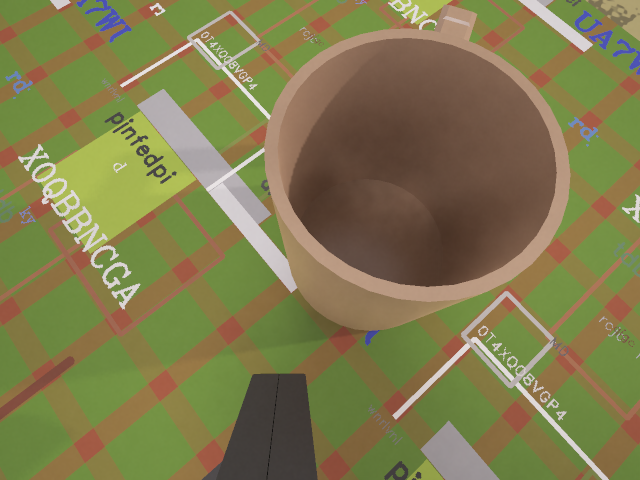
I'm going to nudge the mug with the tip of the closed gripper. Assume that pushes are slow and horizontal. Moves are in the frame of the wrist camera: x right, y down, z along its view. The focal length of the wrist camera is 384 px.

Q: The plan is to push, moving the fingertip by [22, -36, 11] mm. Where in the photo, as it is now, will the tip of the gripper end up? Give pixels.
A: [351, 267]

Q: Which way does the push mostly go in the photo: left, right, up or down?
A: up

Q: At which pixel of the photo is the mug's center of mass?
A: [386, 207]

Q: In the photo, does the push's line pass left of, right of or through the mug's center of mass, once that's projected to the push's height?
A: Through it

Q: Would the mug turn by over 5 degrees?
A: No.
